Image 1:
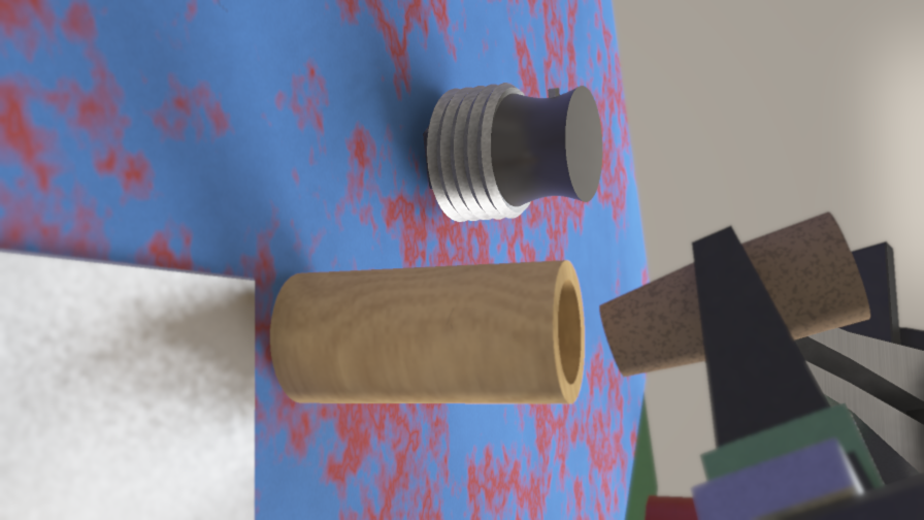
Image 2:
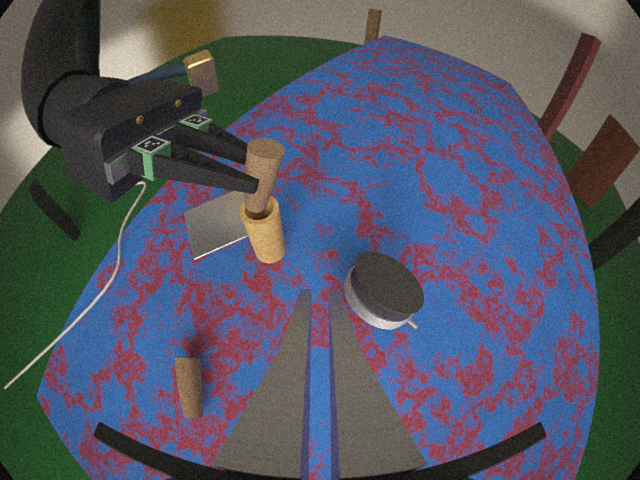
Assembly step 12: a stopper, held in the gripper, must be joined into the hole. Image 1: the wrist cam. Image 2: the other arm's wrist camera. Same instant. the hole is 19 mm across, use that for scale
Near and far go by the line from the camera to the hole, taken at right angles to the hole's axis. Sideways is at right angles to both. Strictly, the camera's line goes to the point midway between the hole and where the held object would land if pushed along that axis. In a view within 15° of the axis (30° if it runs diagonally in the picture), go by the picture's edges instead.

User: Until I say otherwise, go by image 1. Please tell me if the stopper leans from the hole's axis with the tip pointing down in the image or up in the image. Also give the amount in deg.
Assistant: Down, 17 deg
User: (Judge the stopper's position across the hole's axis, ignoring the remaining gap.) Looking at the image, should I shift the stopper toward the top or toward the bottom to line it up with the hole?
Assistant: Shift it toward the top of the image.
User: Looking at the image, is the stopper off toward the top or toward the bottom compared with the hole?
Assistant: It's off toward the bottom of the image.
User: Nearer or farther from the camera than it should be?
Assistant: farther
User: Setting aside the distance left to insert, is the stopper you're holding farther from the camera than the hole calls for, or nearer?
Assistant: Farther
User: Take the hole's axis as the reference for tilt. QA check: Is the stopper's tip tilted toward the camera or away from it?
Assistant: The tip is tilted 3° toward the camera.
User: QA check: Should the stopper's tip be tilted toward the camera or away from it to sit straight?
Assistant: The tip should be tilted 3° away from the camera.
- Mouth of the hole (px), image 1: (570, 331)
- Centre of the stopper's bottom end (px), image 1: (612, 340)
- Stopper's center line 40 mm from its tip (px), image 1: (837, 268)
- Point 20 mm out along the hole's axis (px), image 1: (683, 329)
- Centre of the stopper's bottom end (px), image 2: (255, 204)
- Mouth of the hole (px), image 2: (259, 208)
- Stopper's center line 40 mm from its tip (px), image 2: (265, 150)
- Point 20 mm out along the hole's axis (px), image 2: (253, 187)
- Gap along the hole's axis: 7.2 mm
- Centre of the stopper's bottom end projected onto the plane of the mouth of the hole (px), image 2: (257, 211)
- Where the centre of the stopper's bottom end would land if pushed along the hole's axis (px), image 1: (572, 341)
